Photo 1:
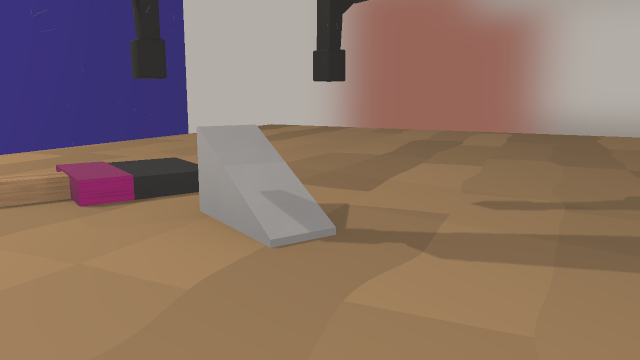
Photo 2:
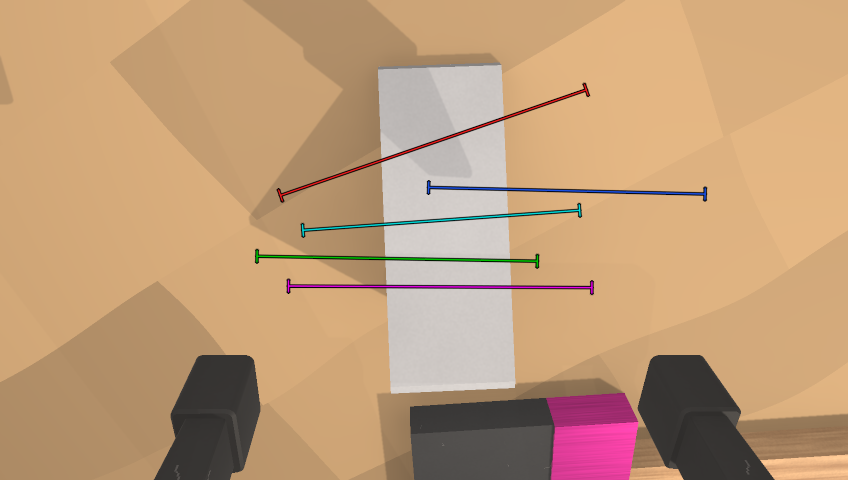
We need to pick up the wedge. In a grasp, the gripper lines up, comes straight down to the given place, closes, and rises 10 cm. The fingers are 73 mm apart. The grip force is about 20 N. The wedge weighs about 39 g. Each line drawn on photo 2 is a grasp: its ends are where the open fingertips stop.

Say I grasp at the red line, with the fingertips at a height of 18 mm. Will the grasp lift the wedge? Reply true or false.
false
